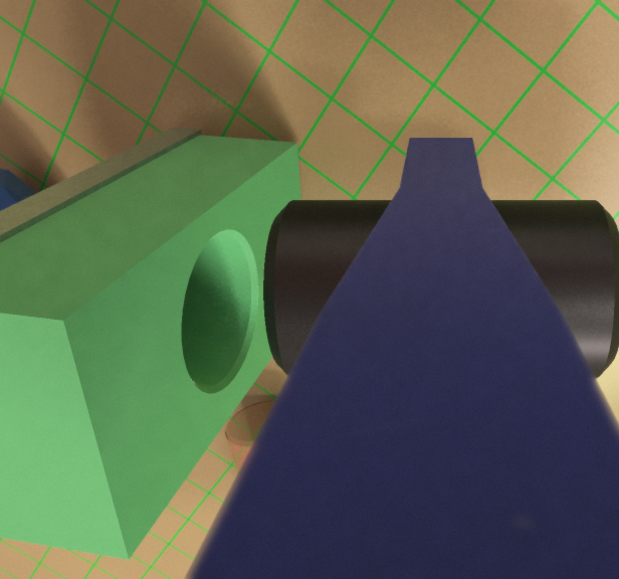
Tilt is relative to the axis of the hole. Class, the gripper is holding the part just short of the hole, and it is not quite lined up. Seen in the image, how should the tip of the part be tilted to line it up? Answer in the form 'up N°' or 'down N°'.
up 6°
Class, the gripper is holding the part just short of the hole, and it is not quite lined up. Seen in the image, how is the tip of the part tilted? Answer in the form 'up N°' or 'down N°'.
down 6°
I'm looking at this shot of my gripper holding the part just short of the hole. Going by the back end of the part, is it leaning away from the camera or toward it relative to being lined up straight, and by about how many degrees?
Away from the camera, 7°
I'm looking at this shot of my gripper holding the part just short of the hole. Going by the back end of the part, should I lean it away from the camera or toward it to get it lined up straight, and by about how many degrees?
Toward the camera, 7°
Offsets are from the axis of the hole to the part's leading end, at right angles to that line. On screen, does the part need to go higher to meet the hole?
No
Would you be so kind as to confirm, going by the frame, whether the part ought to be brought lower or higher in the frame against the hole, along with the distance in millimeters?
Lower, 4.8 mm
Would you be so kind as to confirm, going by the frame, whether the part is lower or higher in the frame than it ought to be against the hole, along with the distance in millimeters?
Higher, 4.8 mm
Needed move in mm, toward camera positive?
-18.5 mm
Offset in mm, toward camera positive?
18.5 mm
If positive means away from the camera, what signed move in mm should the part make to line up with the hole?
+18.5 mm
